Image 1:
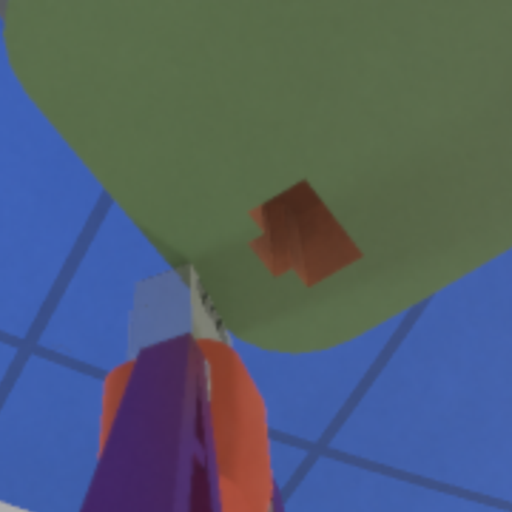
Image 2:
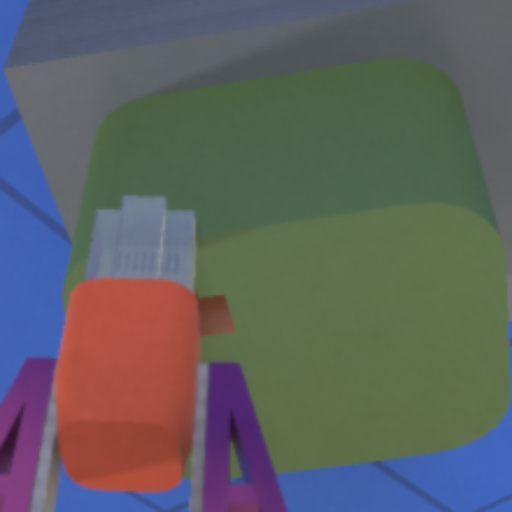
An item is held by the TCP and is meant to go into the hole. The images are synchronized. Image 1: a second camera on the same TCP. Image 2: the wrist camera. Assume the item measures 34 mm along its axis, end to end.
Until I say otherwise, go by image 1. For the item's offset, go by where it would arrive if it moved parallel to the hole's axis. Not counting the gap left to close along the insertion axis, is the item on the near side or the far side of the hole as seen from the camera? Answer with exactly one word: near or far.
far

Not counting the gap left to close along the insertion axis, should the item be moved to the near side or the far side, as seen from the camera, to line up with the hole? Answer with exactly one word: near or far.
near

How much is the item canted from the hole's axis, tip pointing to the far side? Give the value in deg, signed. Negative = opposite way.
0

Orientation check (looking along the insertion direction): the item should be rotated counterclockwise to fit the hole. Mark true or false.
True

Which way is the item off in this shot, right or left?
It's off to the left.

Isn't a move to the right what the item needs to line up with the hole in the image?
Yes

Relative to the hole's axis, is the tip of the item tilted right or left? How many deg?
0°
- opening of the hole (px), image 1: (306, 234)
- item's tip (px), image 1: (183, 310)
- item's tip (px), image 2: (147, 229)
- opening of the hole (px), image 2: (184, 319)
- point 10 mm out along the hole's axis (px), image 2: (180, 377)
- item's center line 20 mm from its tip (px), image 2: (132, 354)
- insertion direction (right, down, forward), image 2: [0.00, -0.51, 0.86]
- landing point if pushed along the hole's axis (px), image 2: (147, 228)
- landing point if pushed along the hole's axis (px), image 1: (183, 309)

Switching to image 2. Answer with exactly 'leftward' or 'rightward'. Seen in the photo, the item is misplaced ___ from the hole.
leftward

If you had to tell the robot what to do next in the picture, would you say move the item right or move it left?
I'd say move it right.
